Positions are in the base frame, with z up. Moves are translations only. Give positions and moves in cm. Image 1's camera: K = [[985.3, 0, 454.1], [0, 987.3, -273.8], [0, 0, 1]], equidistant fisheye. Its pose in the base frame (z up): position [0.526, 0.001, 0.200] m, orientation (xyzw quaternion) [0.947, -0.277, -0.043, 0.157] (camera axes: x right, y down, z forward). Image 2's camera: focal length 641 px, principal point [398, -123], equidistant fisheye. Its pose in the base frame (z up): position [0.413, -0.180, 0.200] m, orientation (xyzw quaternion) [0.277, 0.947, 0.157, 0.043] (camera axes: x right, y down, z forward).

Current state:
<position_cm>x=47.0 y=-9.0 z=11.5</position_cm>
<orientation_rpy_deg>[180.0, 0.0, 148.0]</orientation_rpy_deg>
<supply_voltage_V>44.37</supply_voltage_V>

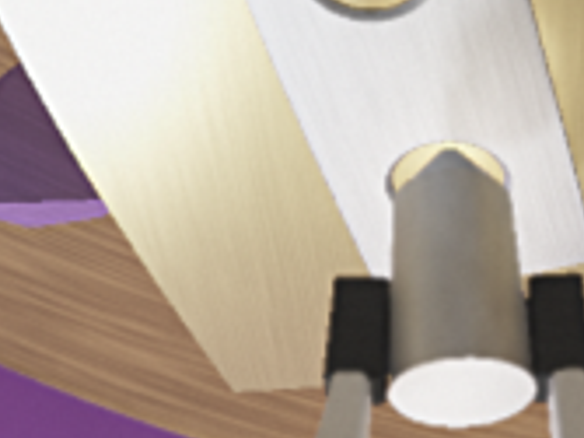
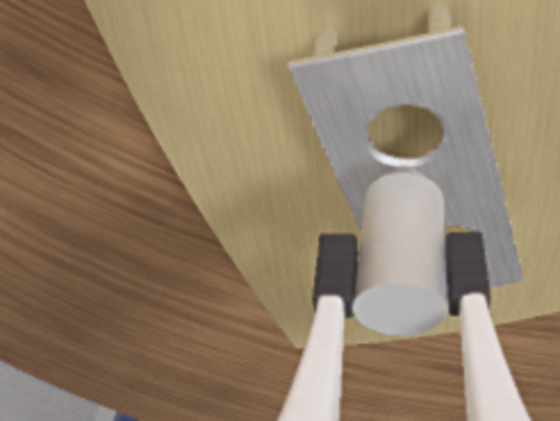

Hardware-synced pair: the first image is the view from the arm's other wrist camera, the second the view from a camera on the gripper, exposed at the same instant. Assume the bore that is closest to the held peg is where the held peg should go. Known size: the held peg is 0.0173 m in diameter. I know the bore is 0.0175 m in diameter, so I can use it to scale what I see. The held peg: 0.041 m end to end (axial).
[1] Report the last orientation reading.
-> [180.0, 0.0, 148.0]

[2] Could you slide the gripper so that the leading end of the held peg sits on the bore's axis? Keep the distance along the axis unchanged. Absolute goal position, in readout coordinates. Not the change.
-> x=46.5 y=-9.8 z=11.5
